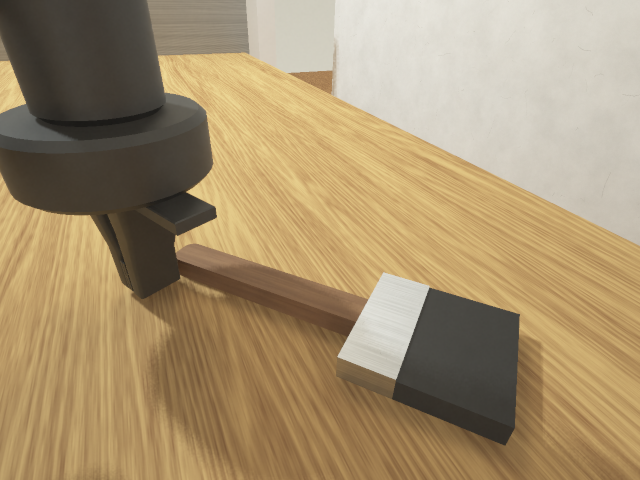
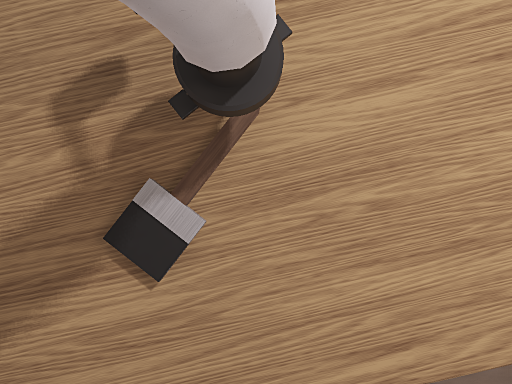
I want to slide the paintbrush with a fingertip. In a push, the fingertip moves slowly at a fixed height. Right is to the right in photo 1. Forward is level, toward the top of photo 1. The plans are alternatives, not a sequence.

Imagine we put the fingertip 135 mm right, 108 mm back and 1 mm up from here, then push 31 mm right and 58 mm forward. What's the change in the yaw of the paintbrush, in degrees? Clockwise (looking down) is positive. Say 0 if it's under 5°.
-22

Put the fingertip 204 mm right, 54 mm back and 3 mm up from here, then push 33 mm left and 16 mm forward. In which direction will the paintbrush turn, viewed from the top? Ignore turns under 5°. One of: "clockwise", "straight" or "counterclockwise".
straight
